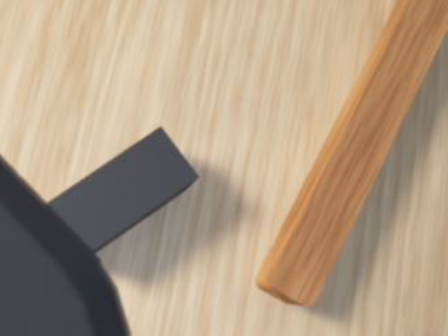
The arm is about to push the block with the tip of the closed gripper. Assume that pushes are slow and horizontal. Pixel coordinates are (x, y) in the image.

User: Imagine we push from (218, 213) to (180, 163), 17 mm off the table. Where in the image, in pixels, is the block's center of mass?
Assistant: (119, 197)

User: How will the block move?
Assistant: It slides, and turns counterclockwise by about 25° (seen from above).
